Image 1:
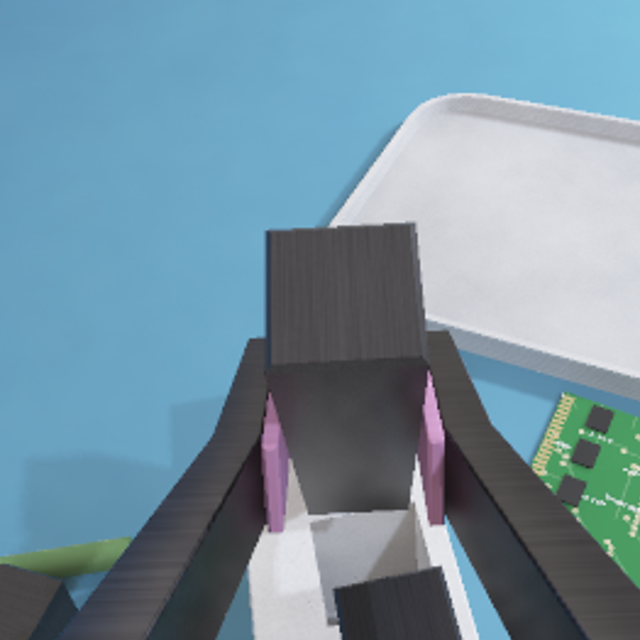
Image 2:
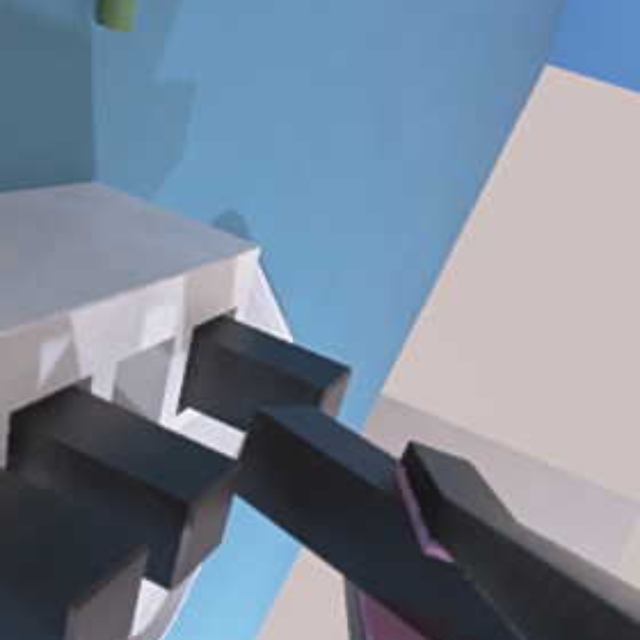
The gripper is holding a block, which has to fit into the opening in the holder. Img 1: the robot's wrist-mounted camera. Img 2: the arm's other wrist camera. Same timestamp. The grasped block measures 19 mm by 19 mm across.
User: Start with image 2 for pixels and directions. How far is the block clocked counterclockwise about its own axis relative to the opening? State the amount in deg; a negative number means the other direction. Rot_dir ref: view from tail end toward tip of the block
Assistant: -8.6
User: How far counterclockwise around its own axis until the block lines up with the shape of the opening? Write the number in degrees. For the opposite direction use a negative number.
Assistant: 8.6
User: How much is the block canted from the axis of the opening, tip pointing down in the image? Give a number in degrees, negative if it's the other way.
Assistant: -8.8
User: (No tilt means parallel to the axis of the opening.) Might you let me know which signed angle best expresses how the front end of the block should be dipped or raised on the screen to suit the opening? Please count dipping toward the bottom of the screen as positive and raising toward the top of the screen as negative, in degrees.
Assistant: +8.8°
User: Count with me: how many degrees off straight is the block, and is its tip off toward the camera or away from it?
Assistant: 18.8 degrees, away from the camera.
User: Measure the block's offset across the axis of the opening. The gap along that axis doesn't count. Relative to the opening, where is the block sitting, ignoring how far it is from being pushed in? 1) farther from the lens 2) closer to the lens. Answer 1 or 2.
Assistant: 1
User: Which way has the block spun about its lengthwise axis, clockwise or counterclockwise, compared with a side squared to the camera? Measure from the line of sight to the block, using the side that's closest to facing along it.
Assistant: Counterclockwise
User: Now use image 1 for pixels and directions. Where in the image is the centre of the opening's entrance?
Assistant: (372, 560)
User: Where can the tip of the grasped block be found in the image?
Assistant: (356, 463)
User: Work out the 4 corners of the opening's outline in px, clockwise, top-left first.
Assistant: (309, 522), (414, 500), (441, 602), (326, 627)
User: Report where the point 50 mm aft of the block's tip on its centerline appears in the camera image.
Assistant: (349, 373)
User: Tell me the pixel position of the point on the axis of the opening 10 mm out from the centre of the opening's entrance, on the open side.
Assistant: (370, 535)
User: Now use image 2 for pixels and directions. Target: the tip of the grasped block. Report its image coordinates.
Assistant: (267, 444)
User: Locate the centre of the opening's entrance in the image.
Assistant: (139, 398)
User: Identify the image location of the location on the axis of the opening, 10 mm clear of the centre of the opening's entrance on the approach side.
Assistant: (178, 415)
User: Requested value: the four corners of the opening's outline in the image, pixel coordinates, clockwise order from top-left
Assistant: (116, 362), (176, 334), (158, 427), (101, 464)
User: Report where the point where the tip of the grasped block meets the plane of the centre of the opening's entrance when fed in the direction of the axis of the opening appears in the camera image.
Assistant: (148, 390)
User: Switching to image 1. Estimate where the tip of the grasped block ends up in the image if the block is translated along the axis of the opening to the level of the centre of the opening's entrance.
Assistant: (365, 547)
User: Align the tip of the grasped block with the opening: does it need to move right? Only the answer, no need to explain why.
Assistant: Yes
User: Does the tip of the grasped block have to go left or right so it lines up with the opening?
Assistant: Right
